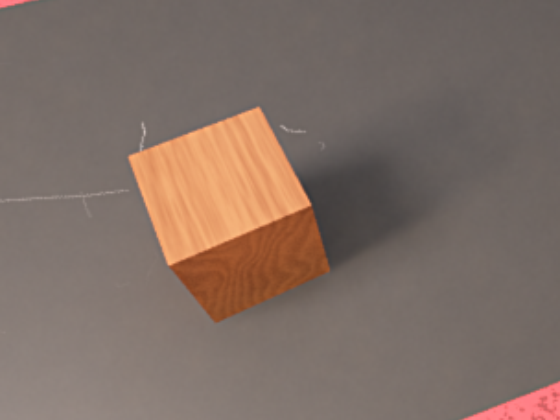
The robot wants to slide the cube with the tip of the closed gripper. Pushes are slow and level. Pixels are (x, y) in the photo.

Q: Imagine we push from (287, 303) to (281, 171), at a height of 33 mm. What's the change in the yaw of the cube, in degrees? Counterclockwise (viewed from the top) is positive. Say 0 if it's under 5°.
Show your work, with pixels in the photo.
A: In the photo, it goes mostly up.
The center of mass is at (236, 218). Projected to the push's height, it's at (229, 204).
The push's line passes right of the center of mass.
Pushing up, right of the center of mass, turns it counterclockwise.
Answer: 33
